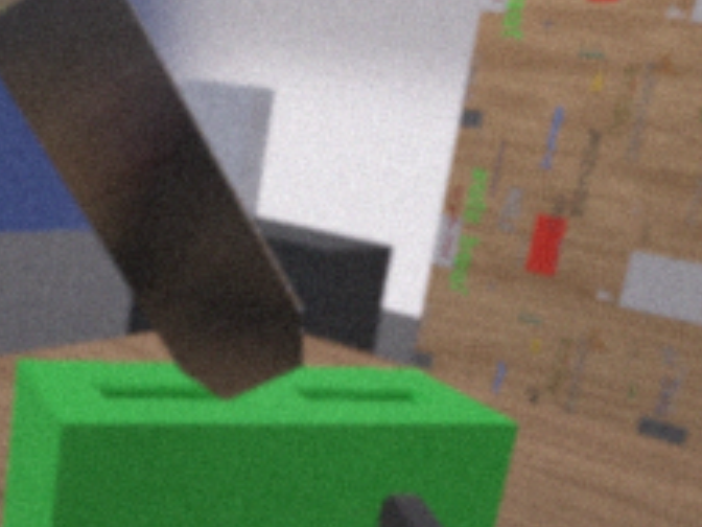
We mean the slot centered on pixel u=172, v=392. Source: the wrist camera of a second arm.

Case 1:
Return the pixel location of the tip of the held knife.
(264,383)
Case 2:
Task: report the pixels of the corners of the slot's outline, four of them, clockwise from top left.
(99,386), (232,388), (244,397), (108,396)
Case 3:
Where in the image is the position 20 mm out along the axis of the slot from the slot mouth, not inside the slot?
(188,278)
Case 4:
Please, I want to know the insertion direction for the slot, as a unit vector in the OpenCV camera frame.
[-0.12, 0.96, 0.27]
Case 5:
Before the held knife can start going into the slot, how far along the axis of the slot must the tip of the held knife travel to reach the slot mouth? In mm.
8 mm
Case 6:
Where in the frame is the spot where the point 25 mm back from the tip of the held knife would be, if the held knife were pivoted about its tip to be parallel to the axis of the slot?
(290,224)
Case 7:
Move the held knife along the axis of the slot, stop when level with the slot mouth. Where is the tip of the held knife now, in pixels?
(257,430)
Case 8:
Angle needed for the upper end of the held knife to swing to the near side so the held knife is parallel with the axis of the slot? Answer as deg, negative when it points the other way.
-9.9
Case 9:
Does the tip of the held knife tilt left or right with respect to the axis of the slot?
Right
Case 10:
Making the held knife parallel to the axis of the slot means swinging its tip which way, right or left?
Left
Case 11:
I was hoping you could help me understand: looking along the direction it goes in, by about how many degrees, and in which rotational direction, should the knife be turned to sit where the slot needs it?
29.0° counterclockwise
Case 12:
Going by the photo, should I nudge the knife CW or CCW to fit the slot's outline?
Nudge it 29.0° CCW.
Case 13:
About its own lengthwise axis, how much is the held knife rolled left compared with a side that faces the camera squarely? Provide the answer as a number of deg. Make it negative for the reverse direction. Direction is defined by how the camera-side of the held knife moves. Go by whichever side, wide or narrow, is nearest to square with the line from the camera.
14.4
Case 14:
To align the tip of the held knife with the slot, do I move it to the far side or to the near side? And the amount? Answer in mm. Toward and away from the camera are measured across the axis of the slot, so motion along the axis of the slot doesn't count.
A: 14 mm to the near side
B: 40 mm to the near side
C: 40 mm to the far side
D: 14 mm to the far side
D
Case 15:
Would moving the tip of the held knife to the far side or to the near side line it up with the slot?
Far side
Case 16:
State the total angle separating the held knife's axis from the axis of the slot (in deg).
37.6
